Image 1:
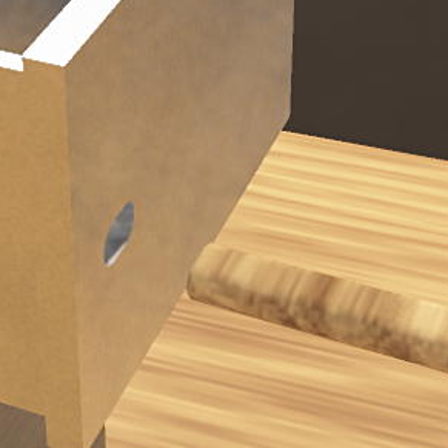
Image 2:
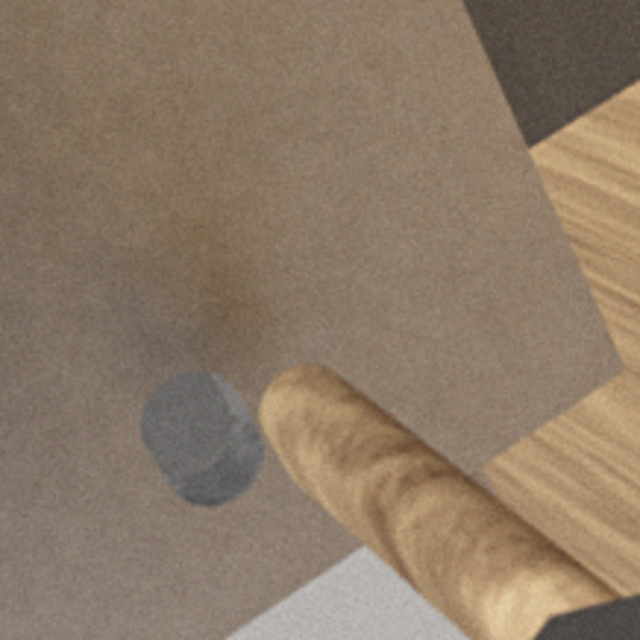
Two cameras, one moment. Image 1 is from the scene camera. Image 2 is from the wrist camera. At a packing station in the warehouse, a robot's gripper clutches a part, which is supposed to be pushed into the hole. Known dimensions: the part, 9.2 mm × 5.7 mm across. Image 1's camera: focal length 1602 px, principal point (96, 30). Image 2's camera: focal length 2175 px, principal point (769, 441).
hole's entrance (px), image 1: (119, 233)
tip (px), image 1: (197, 270)
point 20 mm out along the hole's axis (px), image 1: (259, 270)
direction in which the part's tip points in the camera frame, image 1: [-0.91, -0.20, 0.36]
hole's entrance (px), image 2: (203, 440)
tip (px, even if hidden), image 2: (312, 425)
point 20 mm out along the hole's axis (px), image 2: (323, 558)
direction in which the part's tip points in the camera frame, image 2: [-0.56, -0.35, 0.75]
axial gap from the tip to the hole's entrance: 10.4 mm
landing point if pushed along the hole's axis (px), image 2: (250, 371)
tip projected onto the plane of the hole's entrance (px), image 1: (127, 251)
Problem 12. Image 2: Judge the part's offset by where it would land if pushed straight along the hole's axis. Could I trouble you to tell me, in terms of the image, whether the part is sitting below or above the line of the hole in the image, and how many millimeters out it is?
Above, 4.1 mm
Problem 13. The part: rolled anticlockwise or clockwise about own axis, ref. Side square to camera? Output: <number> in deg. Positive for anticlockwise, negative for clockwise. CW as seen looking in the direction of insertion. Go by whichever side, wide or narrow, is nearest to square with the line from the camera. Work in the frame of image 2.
-18
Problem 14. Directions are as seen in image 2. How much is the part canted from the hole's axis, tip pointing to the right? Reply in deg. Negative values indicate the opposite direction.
-1
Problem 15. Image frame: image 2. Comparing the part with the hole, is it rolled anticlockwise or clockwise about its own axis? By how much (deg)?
0°
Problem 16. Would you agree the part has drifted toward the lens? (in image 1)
No
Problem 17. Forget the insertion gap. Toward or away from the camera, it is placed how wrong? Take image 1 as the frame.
Too far away from the camera
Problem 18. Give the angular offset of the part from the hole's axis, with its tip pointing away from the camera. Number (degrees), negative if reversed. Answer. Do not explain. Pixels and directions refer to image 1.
0
